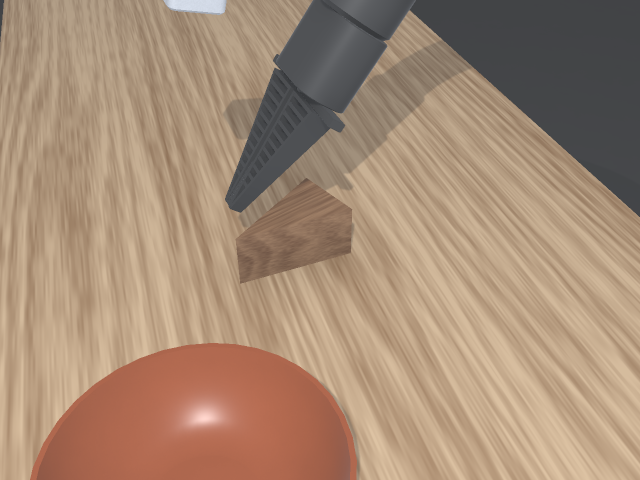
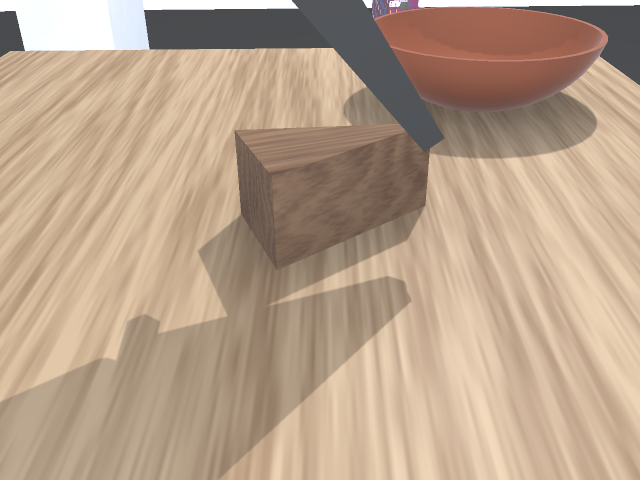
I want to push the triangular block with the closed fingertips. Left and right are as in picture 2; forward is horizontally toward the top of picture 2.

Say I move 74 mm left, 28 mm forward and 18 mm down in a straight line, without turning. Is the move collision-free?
No.
